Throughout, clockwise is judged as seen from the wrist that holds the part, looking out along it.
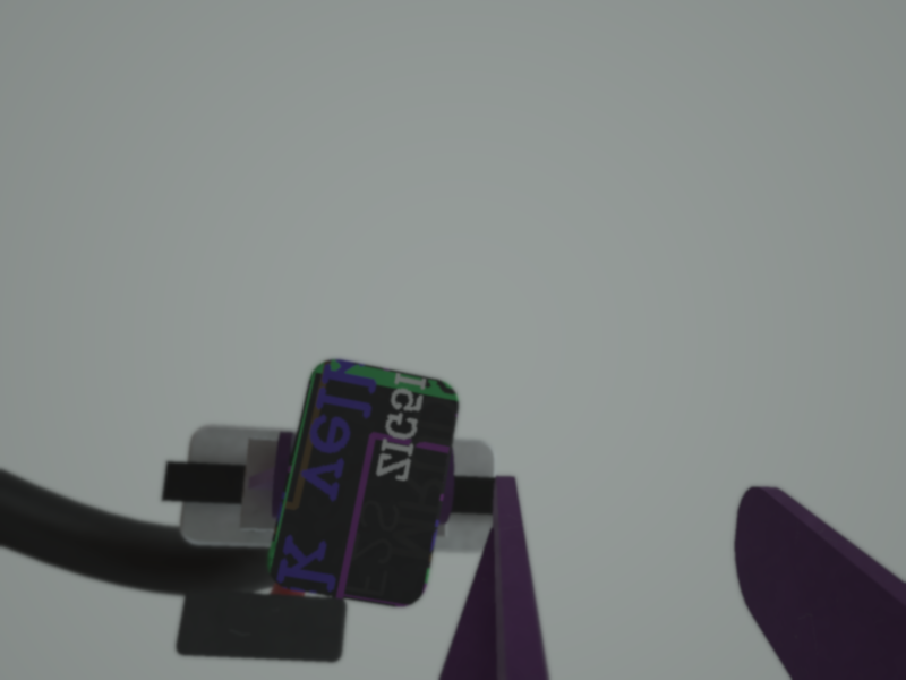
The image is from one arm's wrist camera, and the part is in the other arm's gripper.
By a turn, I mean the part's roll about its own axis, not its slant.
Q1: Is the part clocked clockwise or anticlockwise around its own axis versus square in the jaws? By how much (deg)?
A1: 8° anticlockwise
